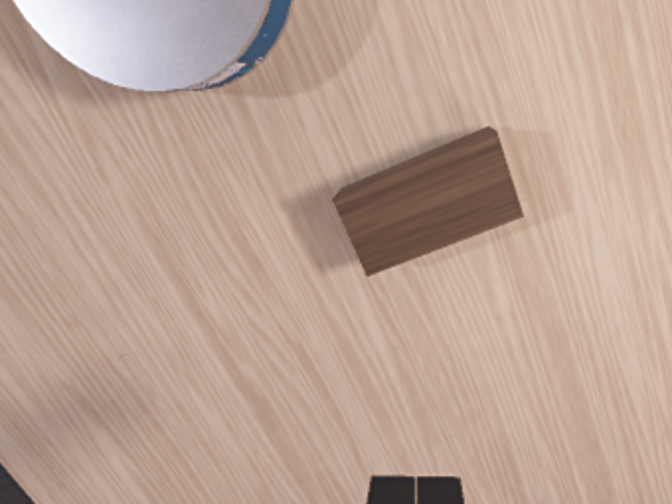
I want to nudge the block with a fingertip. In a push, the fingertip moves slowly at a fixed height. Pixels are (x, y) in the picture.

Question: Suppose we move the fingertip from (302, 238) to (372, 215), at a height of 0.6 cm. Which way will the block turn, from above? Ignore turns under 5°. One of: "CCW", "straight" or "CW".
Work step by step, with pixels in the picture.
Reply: In the picture, it goes mostly right.
The center of mass is at (427, 201).
The push's line passes through the center of mass.
Pushing right, through the center of mass, slides it with almost no turn.
Answer: straight
